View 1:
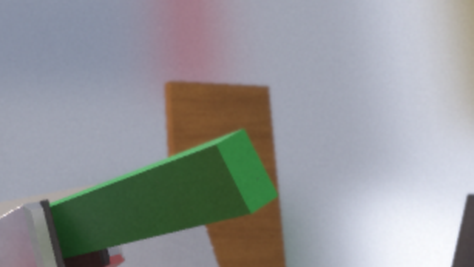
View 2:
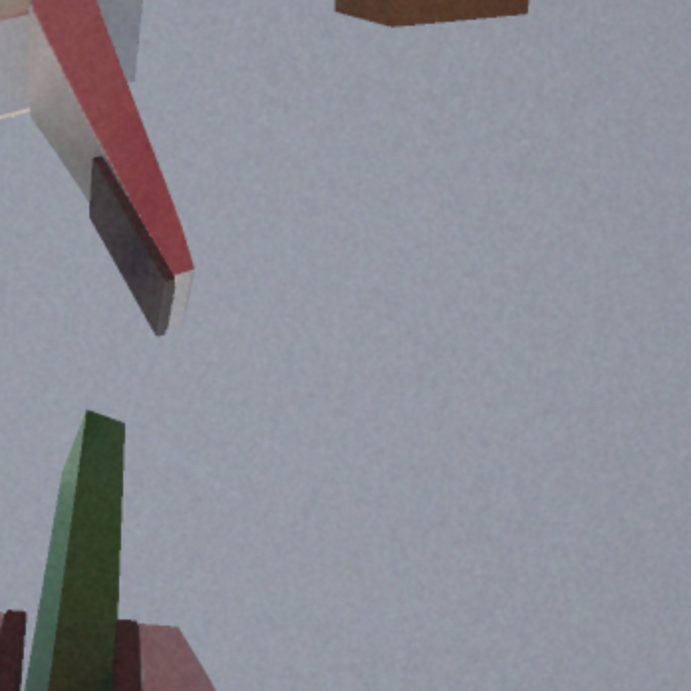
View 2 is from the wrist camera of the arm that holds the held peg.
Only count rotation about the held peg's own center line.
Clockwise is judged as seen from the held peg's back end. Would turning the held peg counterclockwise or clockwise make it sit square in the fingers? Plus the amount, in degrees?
counterclockwise, 15 degrees
